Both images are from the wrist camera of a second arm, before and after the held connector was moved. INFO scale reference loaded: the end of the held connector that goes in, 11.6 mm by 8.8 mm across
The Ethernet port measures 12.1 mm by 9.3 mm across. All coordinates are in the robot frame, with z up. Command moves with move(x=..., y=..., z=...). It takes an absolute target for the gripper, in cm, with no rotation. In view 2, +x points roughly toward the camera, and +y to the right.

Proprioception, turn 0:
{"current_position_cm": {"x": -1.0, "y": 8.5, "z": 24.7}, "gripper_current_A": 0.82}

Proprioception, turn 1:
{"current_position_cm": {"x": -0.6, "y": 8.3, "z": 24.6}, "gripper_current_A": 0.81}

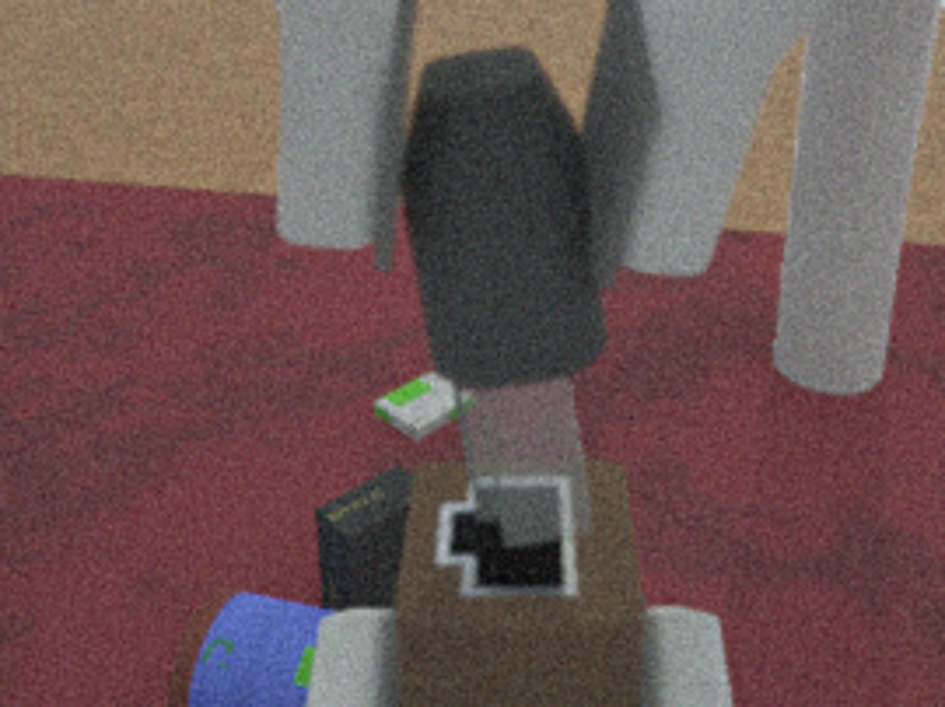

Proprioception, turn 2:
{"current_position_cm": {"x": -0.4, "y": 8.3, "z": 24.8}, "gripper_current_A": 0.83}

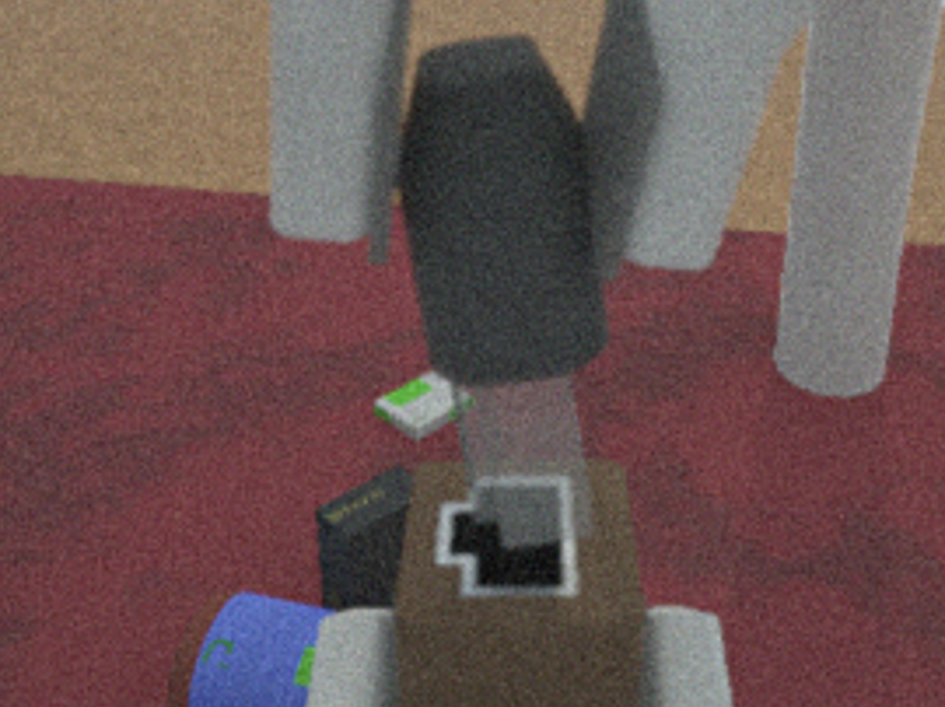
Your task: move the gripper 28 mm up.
move(x=-0.4, y=8.3, z=27.6)

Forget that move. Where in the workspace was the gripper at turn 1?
{"x": -0.6, "y": 8.3, "z": 24.6}

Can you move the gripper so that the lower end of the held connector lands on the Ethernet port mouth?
move(x=-0.6, y=8.1, z=24.2)
